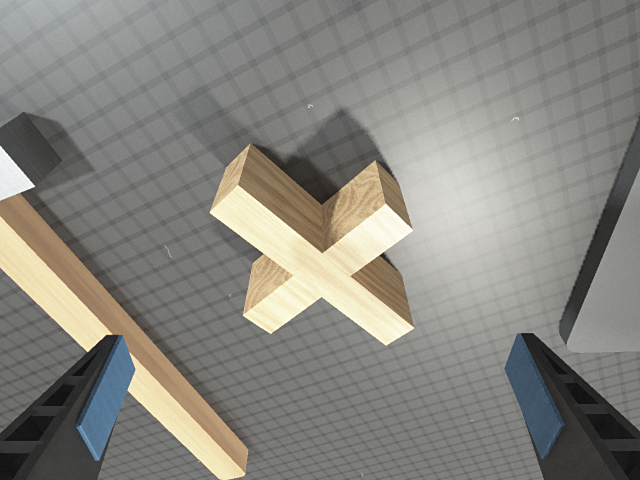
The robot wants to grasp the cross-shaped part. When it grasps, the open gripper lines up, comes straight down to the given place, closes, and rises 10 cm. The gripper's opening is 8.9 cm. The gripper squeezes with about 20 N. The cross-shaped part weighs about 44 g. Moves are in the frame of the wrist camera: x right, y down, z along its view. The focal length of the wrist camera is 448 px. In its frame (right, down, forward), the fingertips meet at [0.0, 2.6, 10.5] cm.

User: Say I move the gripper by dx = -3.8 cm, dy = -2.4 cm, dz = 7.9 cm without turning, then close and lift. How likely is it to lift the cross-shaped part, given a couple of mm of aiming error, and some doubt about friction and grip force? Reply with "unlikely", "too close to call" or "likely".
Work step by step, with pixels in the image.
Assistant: Open fingertips: [119, 244] and [336, 244]
Their height above the table: 1.1 cm
Way in: a finger hits the cross-shaped part at [341, 268].
Answer: unlikely

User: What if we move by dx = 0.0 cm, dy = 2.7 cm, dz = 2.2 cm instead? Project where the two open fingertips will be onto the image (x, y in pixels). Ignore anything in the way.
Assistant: [163, 426] and [476, 425]

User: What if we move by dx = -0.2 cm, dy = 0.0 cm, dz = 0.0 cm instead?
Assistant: [120, 351] and [498, 350]

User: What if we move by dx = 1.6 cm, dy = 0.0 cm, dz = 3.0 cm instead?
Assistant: [224, 327] and [519, 326]

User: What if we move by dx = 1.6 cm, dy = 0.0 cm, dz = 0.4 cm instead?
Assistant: [201, 348] and [568, 347]

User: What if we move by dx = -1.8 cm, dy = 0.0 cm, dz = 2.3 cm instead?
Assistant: [99, 332] and [412, 331]

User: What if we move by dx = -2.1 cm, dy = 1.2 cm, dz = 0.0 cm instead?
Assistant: [40, 404] and [420, 403]

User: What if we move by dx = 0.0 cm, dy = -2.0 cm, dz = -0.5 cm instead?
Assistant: [120, 270] and [519, 269]
